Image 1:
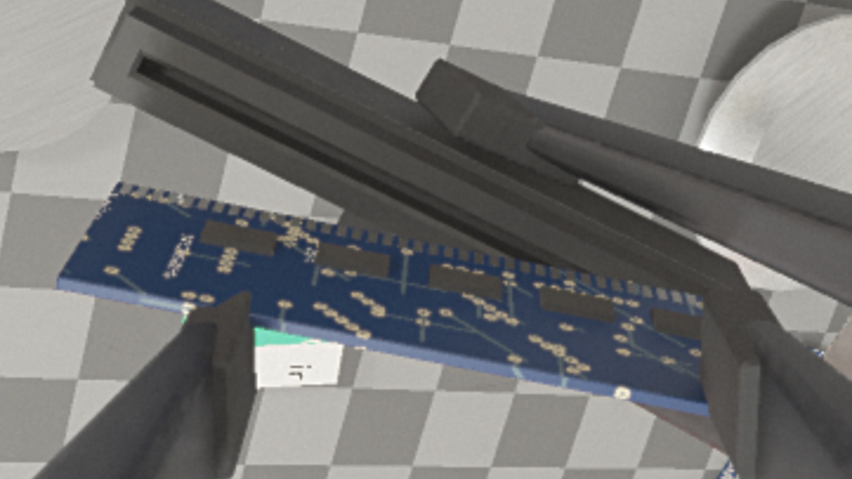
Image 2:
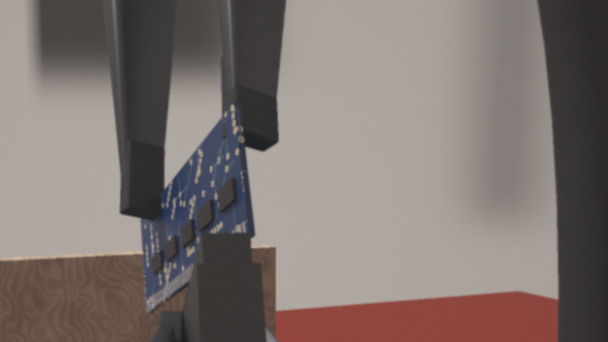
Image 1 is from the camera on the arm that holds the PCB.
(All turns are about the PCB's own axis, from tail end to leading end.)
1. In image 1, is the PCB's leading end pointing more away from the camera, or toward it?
away

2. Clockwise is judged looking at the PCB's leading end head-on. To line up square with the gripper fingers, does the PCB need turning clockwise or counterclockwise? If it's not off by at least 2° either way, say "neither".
clockwise
